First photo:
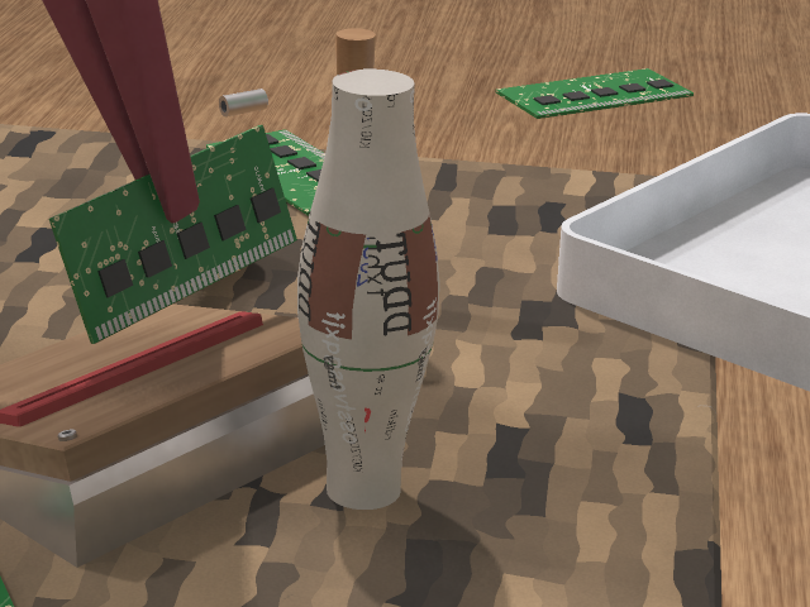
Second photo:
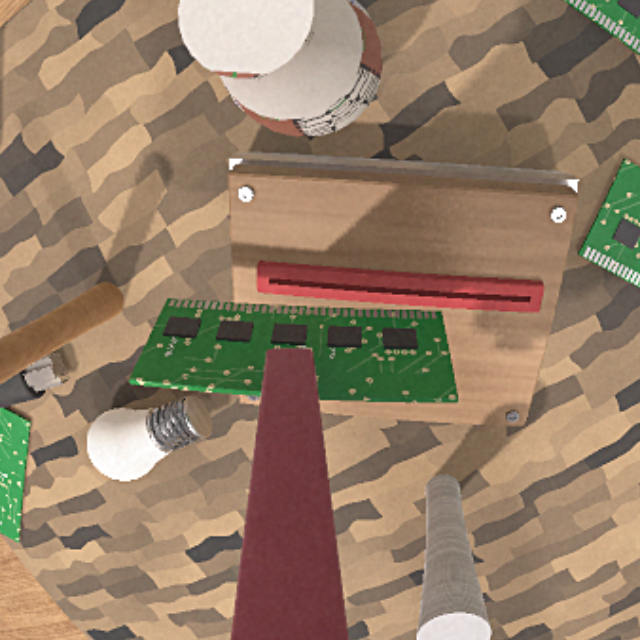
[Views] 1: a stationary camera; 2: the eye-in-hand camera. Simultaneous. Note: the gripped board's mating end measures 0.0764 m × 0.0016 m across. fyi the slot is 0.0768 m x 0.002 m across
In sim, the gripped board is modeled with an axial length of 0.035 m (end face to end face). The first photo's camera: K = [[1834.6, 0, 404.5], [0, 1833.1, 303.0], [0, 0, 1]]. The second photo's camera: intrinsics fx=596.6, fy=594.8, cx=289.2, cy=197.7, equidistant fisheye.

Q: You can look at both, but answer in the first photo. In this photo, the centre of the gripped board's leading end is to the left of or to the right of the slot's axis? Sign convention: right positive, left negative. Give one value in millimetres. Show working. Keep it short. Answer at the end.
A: Leading end at (199, 289), slot at (135, 359)
Gap along the axis ≈ 11.3 mm
Pushed straight in, it lands at (206, 328)
Its miss has a component of 75.9 px right
Scale that way ≈ 3.7 px/mm
Offset = 75.9 / 3.7 = 20.5 mm
Answer: 20.5

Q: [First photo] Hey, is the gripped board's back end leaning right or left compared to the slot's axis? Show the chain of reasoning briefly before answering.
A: Leading end at (199, 289)
10 mm back along its center line: (188, 256)
If it were straight, that would be at (192, 255)
The difference has a component of 3.8 px left
At about 3.66 px/mm, that's 3.8 / 3.66 = 1.0 mm
Its back end leans asin(1.0 / 10) = 6° that way, so its leading end points right
Answer: Left

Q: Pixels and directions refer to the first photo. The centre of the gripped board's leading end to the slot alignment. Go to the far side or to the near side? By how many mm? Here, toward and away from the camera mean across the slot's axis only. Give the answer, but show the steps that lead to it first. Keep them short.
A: The first photo: leading end at (199, 289), slot at (135, 359)
The second photo: leading end at (302, 308), slot at (400, 291)
Let g be the gap along the axis, d the offset away from the first photo's camera, and s the offset to the right in the first photo
s ≈ 20.5 mm
In the first photo it looks 15.2 mm out along the axis: 0.96 g + 0.26 d - 0.01 s = 15.2
In the second photo it looks -26.5 mm across the axis (right is positive): -0.64 d - 0.77 s = -26.5
Solving: g = 11.5 mm, d = 16.7 mm
Answer: Near side, 16.7 mm

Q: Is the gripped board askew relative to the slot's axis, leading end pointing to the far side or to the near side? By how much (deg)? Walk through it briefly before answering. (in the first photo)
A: Leading end at (199, 289)
10 mm back along its center line: (188, 256)
If it were straight, that would be at (192, 255)
The difference has a component of 0.0 px to the near side
At about 0.79 px/mm, that's 0.0 / 0.79 = 0.0 mm
Its back end leans asin(0.0 / 10) = 0° that way
Answer: 0 degrees

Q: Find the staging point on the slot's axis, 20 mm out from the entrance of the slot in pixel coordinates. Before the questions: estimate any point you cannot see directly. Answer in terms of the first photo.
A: (120, 288)

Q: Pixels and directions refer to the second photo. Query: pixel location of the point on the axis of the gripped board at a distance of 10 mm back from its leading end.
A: (299, 329)

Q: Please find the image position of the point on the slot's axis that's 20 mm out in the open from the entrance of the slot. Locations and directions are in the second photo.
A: (398, 329)

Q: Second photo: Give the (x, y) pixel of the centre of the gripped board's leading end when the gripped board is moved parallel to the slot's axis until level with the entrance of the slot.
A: (308, 288)

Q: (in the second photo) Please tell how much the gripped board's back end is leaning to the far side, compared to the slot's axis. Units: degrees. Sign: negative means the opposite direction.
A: 3

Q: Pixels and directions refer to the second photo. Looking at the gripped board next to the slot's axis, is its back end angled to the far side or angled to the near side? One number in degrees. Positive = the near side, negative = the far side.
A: -3

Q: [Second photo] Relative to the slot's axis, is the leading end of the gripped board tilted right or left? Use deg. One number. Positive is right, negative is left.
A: -5

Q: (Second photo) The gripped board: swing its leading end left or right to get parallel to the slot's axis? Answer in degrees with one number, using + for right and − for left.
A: 5
